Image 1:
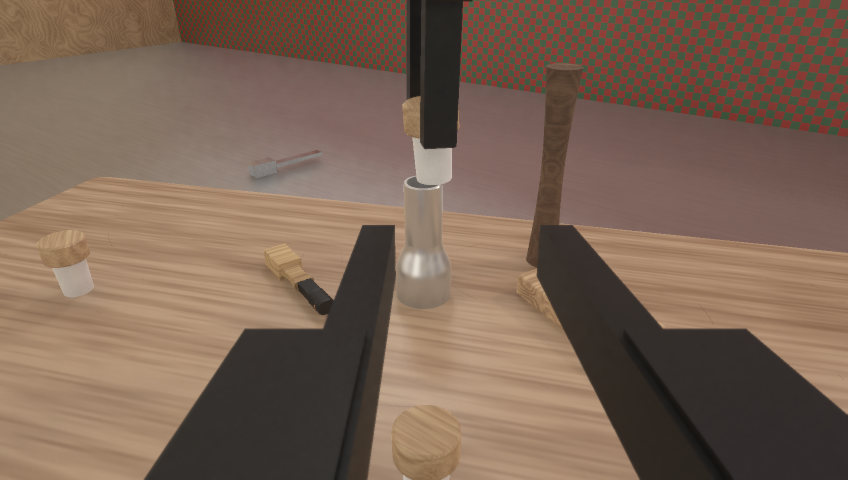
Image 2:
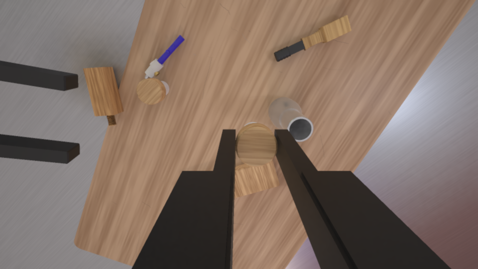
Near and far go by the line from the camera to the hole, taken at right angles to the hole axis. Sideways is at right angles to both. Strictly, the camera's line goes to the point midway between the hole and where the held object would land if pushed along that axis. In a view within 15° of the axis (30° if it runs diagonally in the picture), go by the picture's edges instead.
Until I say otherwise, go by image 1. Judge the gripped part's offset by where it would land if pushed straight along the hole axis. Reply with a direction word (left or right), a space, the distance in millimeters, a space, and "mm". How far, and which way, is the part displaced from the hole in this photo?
right 5.4 mm
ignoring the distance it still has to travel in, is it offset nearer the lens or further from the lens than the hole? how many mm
nearer the lens, 39.3 mm
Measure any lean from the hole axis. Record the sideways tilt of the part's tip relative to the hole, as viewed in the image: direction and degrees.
Right, 3°
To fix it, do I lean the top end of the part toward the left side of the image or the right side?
Right side
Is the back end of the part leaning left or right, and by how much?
Left, 3°
